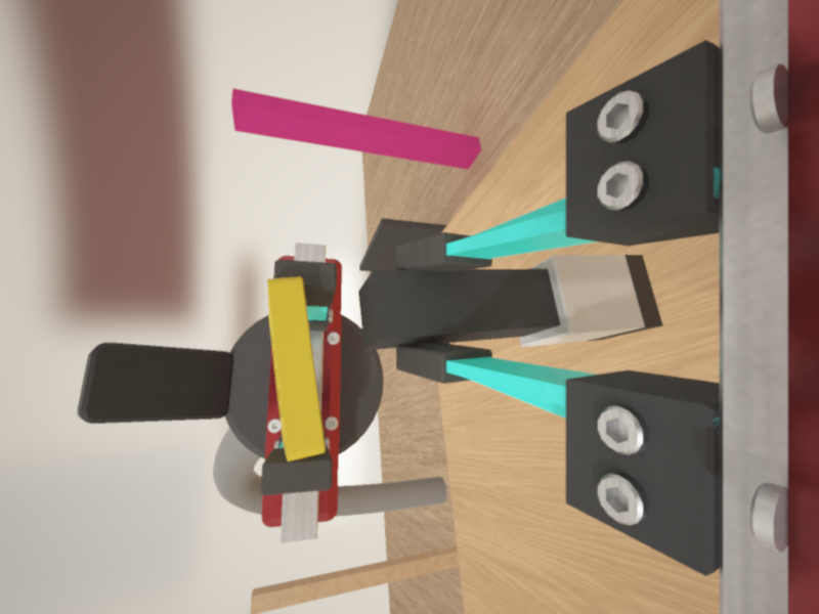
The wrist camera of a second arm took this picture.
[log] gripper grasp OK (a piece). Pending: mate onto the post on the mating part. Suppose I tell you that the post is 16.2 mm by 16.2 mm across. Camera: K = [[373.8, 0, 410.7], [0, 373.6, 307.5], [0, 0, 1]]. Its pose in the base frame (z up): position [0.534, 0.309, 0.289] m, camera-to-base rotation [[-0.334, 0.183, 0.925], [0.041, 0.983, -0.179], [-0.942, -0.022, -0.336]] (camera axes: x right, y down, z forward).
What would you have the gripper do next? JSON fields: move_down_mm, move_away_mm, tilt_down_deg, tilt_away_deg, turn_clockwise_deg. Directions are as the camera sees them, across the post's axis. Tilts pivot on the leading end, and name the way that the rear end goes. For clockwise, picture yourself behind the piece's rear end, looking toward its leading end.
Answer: {"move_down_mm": -12.6, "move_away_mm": -6.8, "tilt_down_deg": -3, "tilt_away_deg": 0, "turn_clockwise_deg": 0}
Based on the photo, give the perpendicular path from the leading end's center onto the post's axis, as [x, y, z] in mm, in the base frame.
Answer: [-7.9, -12.0, 0.8]
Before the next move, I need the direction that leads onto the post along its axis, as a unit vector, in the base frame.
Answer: [0.01, -0.07, -1.00]
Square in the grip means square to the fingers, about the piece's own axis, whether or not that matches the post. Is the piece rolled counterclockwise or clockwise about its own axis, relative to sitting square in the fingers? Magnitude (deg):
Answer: counterclockwise, 3 degrees
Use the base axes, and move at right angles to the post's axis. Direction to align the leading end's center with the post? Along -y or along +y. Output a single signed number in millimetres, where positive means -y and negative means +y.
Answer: 12.0
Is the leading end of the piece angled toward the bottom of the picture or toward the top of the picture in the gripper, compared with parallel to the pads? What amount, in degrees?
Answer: up, 9 degrees
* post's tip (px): (368, 312)
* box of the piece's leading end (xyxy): [293, 274, 326, 453]
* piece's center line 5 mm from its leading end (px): (285, 372)
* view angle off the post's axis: 76 degrees
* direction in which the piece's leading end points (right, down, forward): [0.92, -0.10, 0.37]
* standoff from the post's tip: 14.8 mm
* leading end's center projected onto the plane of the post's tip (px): (365, 363)
